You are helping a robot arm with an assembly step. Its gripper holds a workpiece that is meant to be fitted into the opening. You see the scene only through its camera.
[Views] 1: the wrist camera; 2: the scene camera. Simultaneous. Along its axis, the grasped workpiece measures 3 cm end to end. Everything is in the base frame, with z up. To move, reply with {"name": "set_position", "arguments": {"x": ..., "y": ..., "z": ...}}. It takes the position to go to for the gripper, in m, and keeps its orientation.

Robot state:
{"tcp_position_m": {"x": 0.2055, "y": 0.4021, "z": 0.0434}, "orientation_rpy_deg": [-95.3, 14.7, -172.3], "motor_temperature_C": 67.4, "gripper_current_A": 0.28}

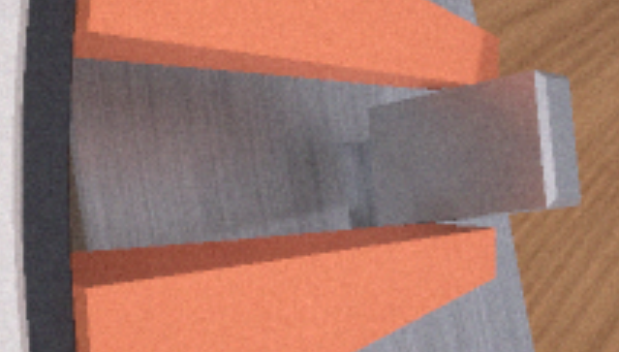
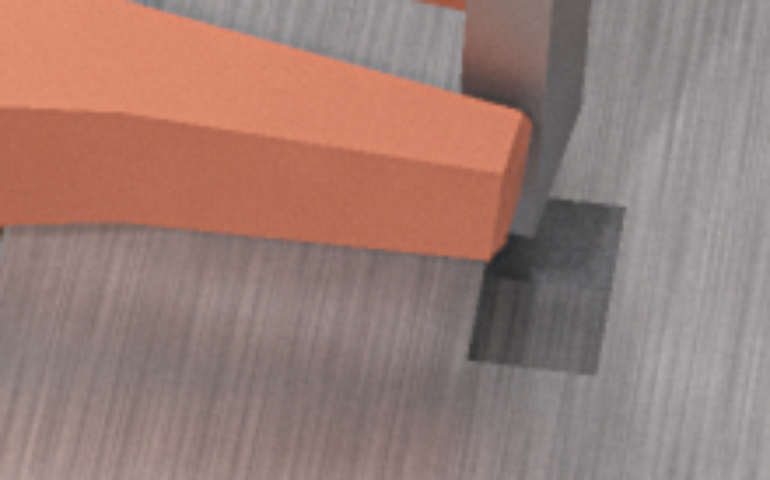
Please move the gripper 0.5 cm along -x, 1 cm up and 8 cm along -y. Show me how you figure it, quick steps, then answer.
Now at {"x": 0.2055, "y": 0.4021, "z": 0.0434}
Move by {"x": -0.0050, "y": -0.0800, "z": 0.0100}
x: 0.2055 - 0.0050 = 0.2005
y: 0.4021 - 0.0800 = 0.3221
z: 0.0434 + 0.0100 = 0.0534
Answer: {"name": "set_position", "arguments": {"x": 0.2005, "y": 0.3221, "z": 0.0534}}
